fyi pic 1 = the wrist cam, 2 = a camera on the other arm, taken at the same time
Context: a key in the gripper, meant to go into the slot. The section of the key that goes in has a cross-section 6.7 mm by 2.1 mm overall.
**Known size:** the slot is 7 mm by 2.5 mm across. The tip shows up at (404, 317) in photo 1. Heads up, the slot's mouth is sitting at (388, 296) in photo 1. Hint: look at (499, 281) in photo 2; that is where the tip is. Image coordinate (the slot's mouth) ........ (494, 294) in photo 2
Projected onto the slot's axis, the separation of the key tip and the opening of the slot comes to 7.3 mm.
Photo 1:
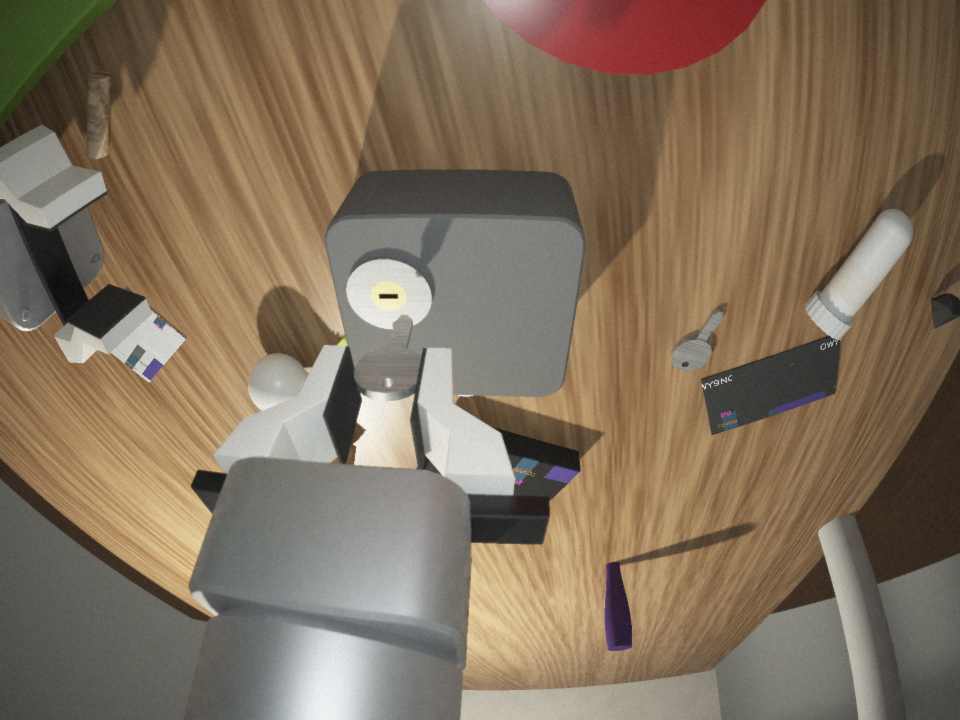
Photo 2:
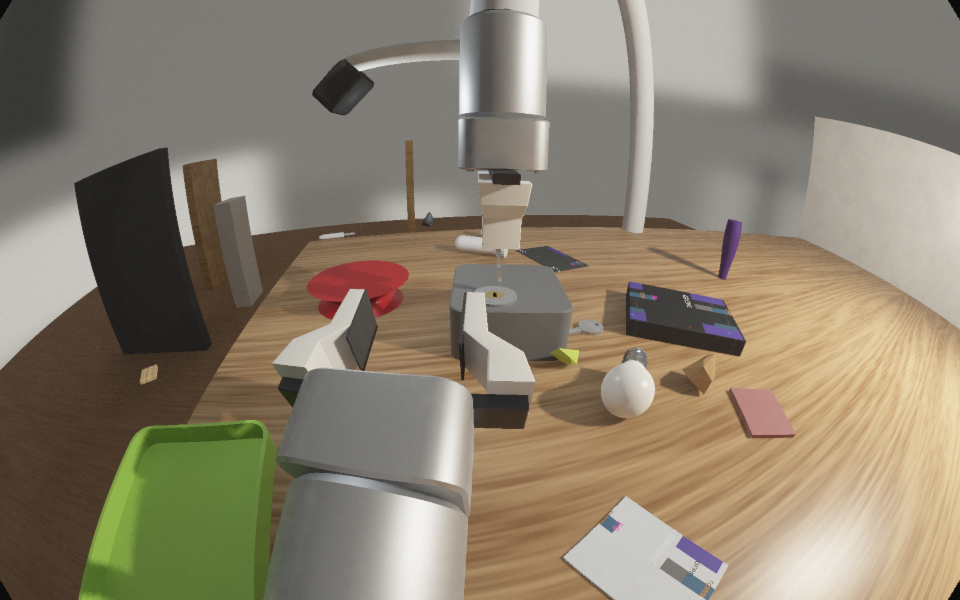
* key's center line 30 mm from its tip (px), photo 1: (389, 374)
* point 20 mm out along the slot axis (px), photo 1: (377, 333)
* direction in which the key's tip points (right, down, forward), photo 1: [0.02, -0.62, 0.78]
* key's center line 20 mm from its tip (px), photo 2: (498, 253)
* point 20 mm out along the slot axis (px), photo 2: (495, 267)
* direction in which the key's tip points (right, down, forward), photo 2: [0.07, 0.90, 0.42]
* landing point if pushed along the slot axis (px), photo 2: (499, 290)
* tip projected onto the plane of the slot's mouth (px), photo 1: (407, 304)
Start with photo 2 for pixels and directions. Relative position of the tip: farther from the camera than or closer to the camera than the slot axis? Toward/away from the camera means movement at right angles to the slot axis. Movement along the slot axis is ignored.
farther
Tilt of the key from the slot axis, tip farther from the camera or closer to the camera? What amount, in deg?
closer, 1 degree
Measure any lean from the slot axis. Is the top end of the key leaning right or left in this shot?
Left.
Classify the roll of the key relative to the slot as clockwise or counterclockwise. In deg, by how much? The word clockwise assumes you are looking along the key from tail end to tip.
0 degrees
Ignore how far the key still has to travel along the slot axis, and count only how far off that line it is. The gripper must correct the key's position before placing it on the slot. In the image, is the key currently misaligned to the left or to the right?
To the right
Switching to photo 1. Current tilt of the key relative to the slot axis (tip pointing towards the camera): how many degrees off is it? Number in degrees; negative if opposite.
-5
